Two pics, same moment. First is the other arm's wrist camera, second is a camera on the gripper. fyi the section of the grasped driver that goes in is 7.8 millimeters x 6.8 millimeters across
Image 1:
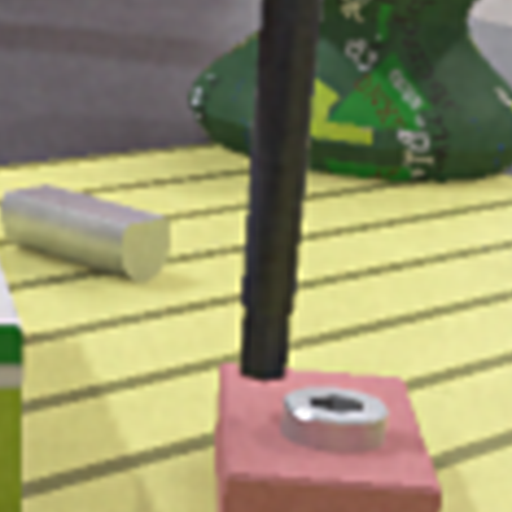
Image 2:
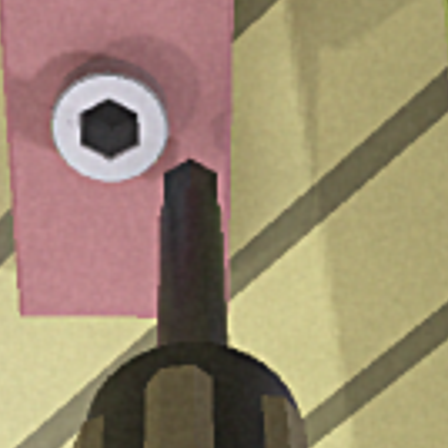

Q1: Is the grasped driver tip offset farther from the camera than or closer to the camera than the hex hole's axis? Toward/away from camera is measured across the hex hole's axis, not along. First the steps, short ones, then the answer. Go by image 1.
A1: Image 1: tip at [262, 373], hex hole at [336, 403]
Image 2: tip at [190, 185], hex hole at [109, 129]
Let g be the gap along the axis, d the offset away from image 1's camera, and s the offset to the right in image 1
s ≈ -10.8 mm
In image 1 it looks 3.0 mm out along the axis: 0.95 g + 0.31 d + 0.01 s = 3.0
In image 2 it looks 5.9 mm out along the axis: 0.42 g + 0.91 d + 0.02 s = 5.9
Solving: g = 1.3 mm, d = 6.1 mm
Answer: Farther
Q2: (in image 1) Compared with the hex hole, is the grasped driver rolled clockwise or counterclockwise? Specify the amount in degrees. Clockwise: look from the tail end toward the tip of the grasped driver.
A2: 1° counterclockwise
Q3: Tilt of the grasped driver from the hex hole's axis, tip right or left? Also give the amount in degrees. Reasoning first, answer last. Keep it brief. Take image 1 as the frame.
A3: Tip at [262, 373]
30 mm back along its center line: [279, 159]
If it were straight, that would be at [280, 156]
The difference has a component of 0.5 px left
At about 7.46 px/mm, that's 0.5 / 7.46 = 0.1 mm
Its tail end leans asin(0.1 / 30) = 0° that way
Answer: 0°
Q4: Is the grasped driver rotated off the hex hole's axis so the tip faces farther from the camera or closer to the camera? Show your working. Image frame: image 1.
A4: If it were straight, the grasped driver would be seen about 73° from end-on
It's seen about 69° from end-on
Its tail end leans 73 - 69 = 4° closer to the camera, so its tip points farther from the camera
Answer: Farther
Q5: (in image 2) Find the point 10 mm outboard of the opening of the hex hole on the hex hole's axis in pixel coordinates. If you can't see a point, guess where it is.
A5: [106, 164]
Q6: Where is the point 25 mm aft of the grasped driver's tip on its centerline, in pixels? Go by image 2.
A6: [191, 268]
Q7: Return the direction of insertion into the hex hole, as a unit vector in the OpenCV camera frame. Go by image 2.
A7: [-0.01, -0.63, 0.77]
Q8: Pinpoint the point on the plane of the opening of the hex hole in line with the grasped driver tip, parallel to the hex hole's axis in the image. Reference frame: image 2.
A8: [190, 181]
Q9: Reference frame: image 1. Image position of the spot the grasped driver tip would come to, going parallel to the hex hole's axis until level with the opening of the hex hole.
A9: [261, 382]
